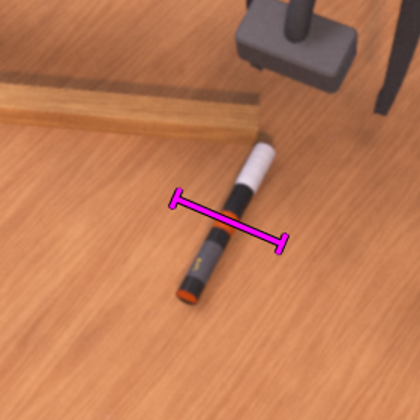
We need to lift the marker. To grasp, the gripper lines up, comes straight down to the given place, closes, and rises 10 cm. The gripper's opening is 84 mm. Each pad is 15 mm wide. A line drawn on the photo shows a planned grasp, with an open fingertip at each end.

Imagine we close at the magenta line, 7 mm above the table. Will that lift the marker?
Yes
